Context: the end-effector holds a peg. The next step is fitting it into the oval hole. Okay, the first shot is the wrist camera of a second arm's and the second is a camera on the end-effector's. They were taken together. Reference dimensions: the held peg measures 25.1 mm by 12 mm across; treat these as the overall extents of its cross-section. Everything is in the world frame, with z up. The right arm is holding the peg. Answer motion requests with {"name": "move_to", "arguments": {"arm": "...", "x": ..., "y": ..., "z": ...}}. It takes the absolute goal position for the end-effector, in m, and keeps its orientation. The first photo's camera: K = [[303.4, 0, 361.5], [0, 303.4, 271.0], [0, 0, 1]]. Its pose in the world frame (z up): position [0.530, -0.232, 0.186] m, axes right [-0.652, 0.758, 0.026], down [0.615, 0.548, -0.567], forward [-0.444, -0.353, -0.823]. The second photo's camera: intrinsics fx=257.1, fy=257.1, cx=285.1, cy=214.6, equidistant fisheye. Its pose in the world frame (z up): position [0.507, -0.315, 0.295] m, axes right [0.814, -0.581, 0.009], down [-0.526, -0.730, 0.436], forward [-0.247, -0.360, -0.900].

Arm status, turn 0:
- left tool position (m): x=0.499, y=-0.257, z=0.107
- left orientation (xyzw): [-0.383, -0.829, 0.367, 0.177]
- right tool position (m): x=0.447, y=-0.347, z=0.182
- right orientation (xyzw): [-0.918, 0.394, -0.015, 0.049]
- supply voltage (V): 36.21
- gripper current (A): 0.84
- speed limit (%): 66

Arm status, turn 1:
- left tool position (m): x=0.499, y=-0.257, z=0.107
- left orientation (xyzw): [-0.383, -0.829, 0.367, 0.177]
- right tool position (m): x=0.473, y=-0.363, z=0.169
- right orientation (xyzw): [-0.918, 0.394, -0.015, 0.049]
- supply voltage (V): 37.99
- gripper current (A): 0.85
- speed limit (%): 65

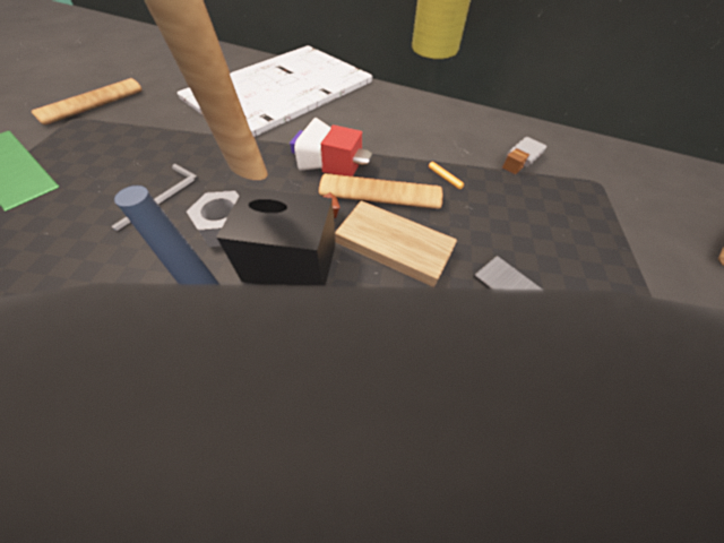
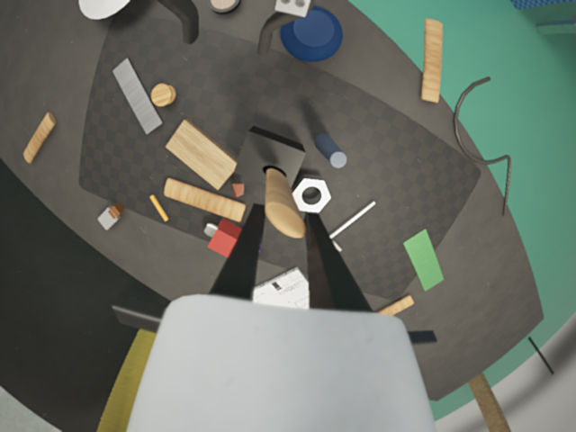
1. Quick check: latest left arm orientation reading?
[-0.383, -0.829, 0.367, 0.177]
